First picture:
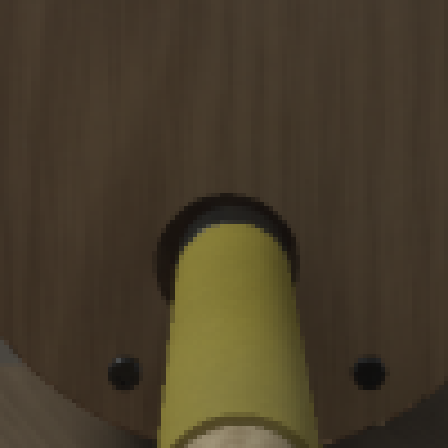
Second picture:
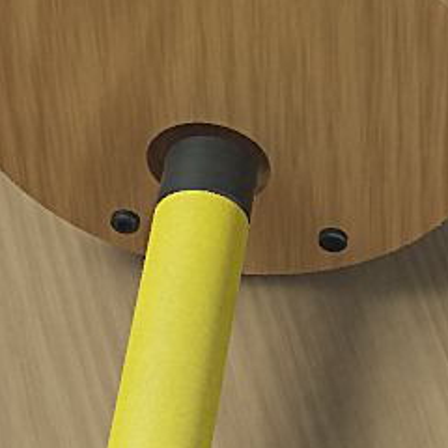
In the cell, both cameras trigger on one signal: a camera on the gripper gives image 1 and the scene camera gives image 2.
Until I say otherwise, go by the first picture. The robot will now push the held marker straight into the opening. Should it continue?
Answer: Yes. It's lined up and straight, so guide it straight in.
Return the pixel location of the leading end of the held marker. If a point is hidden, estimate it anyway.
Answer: (232, 257)
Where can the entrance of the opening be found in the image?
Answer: (227, 264)
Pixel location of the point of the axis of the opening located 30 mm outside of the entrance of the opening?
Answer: (226, 325)
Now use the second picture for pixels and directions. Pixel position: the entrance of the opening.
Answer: (208, 164)
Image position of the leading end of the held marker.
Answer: (212, 161)
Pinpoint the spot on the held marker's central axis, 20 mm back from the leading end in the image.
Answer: (193, 267)
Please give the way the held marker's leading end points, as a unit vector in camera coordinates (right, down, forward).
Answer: [0.11, -0.77, 0.62]
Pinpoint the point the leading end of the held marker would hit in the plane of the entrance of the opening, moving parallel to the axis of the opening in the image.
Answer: (212, 160)
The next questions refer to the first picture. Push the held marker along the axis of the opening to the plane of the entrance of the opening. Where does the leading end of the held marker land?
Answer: (232, 256)
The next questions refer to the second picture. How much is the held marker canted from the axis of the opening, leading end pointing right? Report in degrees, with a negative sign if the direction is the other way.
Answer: 0
